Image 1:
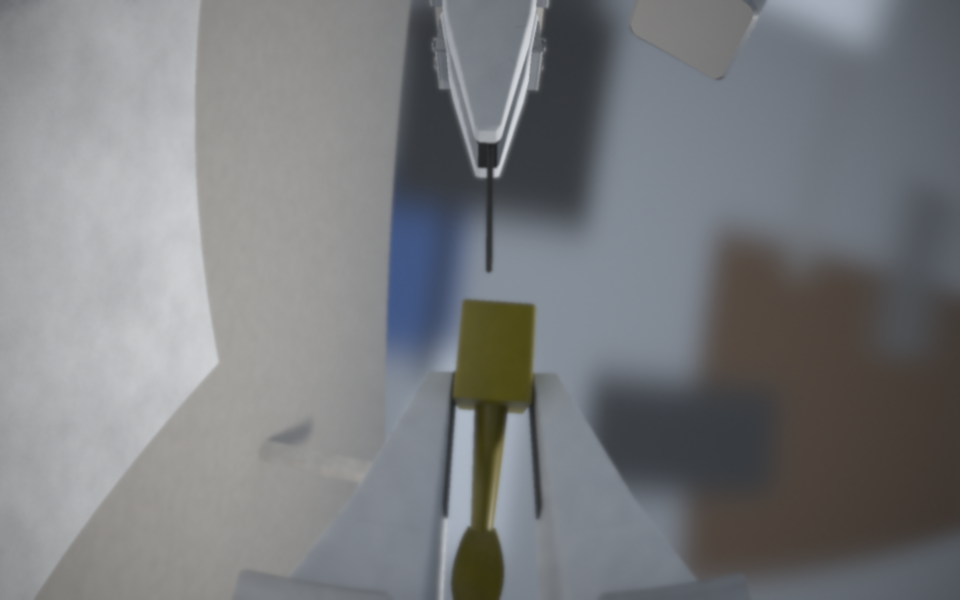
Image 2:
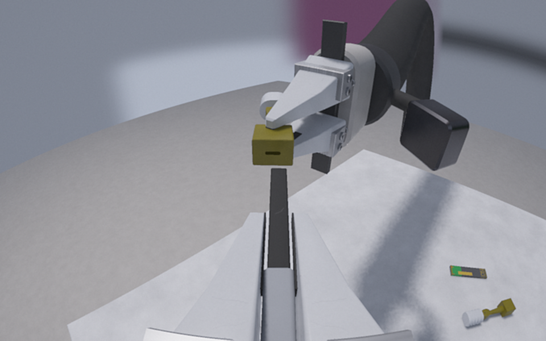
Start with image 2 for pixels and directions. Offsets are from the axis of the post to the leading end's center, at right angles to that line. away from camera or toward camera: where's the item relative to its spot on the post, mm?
toward camera, 1.8 mm
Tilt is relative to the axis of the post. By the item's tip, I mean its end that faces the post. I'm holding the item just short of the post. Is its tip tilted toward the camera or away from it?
Toward the camera.
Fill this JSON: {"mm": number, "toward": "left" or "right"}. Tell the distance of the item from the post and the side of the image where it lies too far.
{"mm": 2.6, "toward": "left"}
